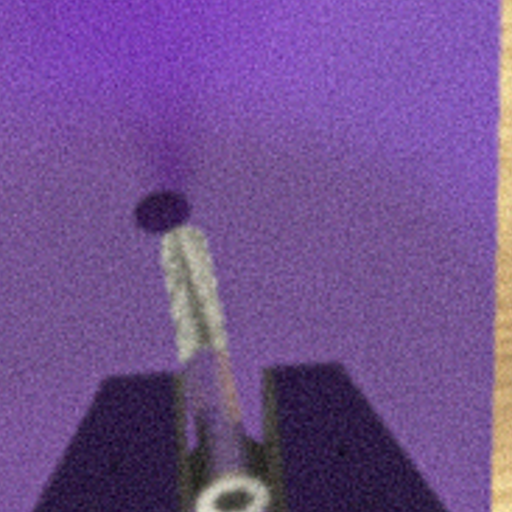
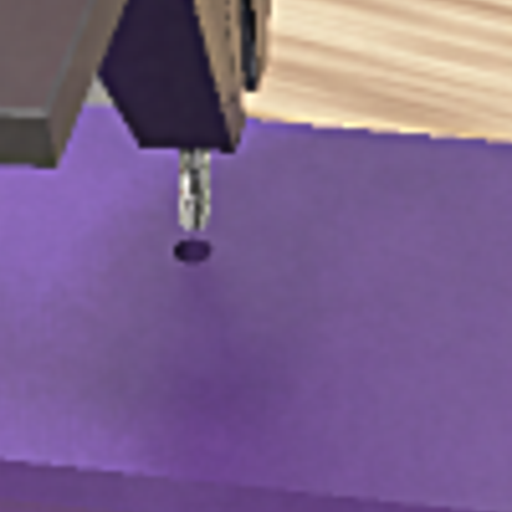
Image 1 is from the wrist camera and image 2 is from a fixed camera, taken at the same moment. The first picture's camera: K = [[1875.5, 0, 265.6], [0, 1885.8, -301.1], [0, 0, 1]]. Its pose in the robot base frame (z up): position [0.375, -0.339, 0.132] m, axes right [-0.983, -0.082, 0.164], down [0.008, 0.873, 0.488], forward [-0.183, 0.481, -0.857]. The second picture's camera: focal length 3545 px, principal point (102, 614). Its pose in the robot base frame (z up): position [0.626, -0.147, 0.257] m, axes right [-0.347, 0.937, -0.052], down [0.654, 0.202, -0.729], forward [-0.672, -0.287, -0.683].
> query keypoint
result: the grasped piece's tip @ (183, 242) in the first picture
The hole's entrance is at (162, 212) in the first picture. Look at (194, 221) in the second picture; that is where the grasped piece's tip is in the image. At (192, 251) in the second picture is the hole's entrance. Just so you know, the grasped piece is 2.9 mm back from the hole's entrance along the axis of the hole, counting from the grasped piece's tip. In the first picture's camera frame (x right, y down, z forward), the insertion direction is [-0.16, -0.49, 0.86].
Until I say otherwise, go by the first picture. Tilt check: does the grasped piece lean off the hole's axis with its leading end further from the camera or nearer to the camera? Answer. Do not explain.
Nearer
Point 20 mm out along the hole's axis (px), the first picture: (202, 463)
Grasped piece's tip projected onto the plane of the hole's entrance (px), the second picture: (195, 244)

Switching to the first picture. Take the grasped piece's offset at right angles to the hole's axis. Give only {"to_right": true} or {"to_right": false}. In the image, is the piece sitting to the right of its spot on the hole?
{"to_right": true}

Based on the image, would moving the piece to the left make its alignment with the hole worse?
No
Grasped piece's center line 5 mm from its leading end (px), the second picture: (194, 180)
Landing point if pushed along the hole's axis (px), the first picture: (177, 210)
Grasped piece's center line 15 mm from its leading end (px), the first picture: (220, 435)
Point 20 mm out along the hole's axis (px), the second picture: (185, 85)

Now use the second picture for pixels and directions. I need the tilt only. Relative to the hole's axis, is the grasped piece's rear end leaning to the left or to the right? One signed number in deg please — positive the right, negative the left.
+2

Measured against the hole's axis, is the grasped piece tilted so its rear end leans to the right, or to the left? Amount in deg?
Right, 2°
